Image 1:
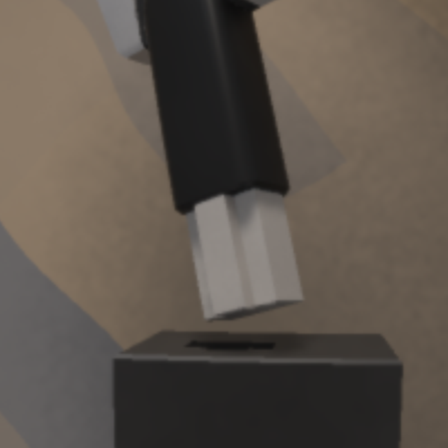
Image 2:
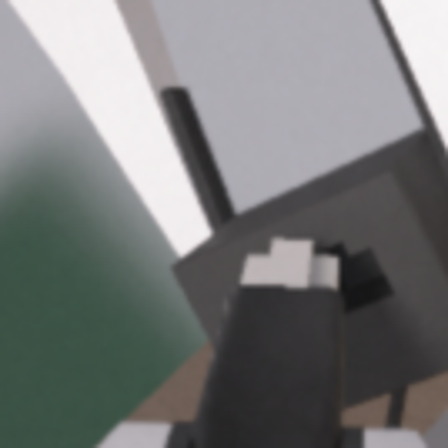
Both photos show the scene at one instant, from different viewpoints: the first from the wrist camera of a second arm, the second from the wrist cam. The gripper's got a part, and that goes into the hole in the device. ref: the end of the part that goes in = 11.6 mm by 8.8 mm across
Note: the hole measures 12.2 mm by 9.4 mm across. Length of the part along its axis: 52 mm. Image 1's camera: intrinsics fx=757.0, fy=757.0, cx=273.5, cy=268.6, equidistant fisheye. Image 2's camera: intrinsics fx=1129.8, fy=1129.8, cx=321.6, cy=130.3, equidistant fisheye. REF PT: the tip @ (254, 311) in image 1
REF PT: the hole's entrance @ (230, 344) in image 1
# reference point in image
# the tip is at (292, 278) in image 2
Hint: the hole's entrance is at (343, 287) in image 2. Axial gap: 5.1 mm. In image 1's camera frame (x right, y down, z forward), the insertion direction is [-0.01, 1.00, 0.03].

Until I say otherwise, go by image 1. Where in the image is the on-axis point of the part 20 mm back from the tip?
(226, 168)

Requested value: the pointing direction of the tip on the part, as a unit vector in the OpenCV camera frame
[0.19, 0.97, -0.15]

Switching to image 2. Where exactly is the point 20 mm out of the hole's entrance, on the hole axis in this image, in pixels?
(296, 343)

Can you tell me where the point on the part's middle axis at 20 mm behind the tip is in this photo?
(283, 346)

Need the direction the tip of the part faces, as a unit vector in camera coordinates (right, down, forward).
[0.03, -0.26, 0.96]

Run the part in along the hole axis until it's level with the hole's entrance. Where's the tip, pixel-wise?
(305, 266)

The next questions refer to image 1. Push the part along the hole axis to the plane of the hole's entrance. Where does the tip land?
(254, 349)

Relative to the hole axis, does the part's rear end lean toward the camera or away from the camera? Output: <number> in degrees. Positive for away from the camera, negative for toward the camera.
11

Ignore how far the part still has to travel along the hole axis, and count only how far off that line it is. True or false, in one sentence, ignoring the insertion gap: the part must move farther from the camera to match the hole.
True, it must move farther from the camera.

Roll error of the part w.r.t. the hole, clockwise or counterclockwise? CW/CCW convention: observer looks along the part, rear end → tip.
Clockwise

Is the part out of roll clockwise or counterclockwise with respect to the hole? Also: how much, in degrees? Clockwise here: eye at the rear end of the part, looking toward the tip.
29° clockwise

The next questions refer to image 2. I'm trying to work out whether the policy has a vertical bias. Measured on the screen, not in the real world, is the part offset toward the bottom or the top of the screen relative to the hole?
Top

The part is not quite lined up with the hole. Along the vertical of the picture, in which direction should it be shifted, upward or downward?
Downward

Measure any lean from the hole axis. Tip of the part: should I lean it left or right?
Right.

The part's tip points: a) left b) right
a
